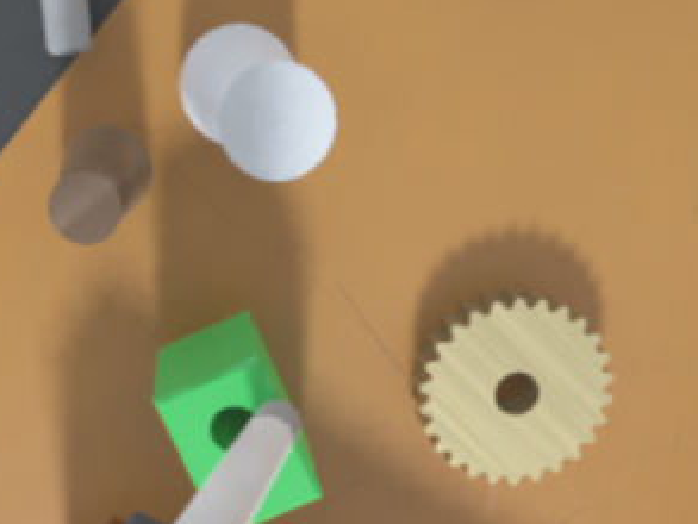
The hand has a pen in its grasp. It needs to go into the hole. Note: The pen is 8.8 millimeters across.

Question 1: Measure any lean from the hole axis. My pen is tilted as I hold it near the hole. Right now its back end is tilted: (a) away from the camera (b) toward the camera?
b
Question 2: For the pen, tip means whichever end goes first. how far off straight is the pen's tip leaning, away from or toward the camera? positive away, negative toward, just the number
+6.6°
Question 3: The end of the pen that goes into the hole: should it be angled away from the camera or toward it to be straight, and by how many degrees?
Toward the camera, 6.6°
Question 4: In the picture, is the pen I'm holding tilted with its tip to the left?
No
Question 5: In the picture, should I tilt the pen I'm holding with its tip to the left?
Yes
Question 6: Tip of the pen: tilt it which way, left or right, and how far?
12.9° to the left
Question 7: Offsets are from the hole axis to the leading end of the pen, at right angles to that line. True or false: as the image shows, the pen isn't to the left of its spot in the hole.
True
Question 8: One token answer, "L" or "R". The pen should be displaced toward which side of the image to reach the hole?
L
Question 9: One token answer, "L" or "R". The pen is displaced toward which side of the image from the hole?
R
